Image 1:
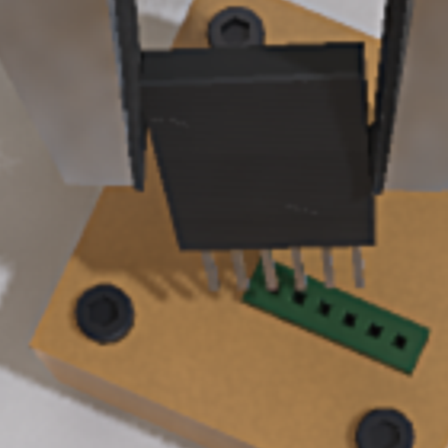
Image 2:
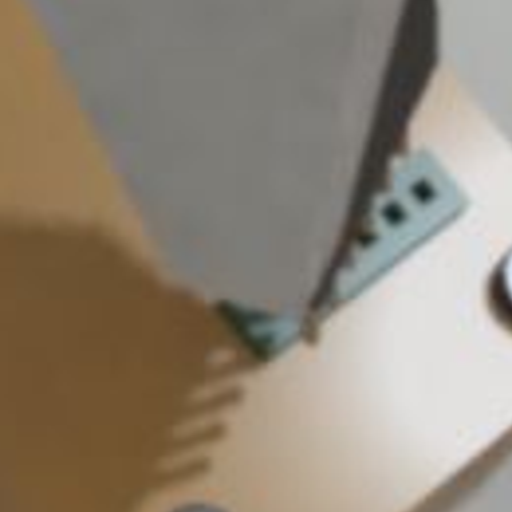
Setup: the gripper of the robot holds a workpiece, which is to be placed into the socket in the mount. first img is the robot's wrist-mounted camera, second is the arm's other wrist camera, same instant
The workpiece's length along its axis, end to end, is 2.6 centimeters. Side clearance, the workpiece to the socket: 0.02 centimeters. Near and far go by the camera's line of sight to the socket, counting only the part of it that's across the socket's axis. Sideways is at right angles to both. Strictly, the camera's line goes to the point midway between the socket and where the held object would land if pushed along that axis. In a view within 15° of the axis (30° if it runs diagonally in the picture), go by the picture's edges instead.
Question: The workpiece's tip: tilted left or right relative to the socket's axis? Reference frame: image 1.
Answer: Right
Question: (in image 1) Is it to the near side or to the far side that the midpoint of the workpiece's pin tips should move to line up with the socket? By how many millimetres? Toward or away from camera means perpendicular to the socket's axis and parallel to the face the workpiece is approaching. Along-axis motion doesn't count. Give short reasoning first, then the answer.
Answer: Image 1: tip at (286, 285), socket at (336, 313)
Image 2: tip at (357, 245), socket at (349, 247)
Let g be the gap along the axis, d the offset away from image 1's camera, and s the offset to the right in image 1
s ≈ -4.2 mm
In image 1 it looks 2.6 mm out along the axis: 0.27 g + 0.96 d + 0.05 s = 2.6
In image 2 it looks 0.4 mm out along the axis: 0.52 g - 0.2 d + 0.83 s = 0.4
Solving: g = 7.8 mm, d = 0.7 mm
Answer: Near side, 0.7 mm
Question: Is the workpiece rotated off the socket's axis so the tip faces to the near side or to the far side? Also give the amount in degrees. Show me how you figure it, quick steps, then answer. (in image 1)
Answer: Tip at (286, 285)
20 mm back along its center line: (259, 120)
If it were straight, that would be at (275, 205)
The difference has a component of 93.3 px to the far side
At about 13.04 px/mm, that's 93.3 / 13.04 = 7.2 mm
Its upper end leans asin(7.2 / 20) = 21° that way, so its tip points to the near side
Answer: Near side, 21°
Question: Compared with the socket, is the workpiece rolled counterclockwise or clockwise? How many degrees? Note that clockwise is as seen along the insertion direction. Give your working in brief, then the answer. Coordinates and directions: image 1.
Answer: Across its tip, its midline runs from (210, 287) to (364, 283)
Matched to the socket, that would run from (218, 262) to (356, 309)
So it's rolled about 23° counterclockwise
Answer: Counterclockwise, 23°
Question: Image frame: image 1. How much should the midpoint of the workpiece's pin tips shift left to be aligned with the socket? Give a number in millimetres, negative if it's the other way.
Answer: -4.2
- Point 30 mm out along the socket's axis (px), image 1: (331, 198)
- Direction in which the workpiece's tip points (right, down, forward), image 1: [0.10, 0.43, 0.90]
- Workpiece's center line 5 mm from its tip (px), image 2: (352, 196)
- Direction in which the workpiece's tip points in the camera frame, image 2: [0.04, 0.31, 0.95]
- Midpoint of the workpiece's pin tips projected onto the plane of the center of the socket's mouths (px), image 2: (317, 301)
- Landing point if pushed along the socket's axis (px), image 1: (290, 310)
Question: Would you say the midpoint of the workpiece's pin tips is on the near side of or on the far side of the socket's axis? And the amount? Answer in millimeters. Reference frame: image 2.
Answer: Near side, 4.2 mm
